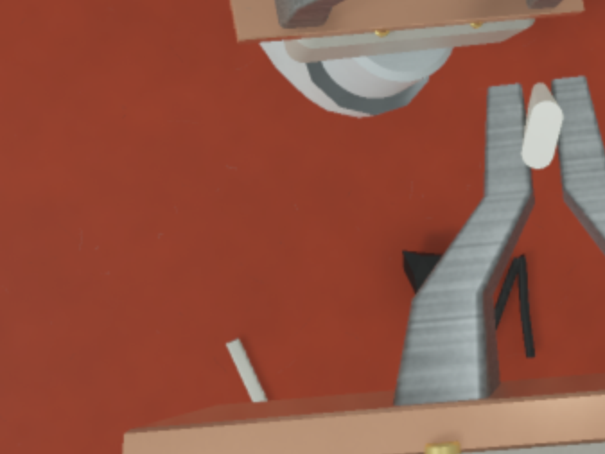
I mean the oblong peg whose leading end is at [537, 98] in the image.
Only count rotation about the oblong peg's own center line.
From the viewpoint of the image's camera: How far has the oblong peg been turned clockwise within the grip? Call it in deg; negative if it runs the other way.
21
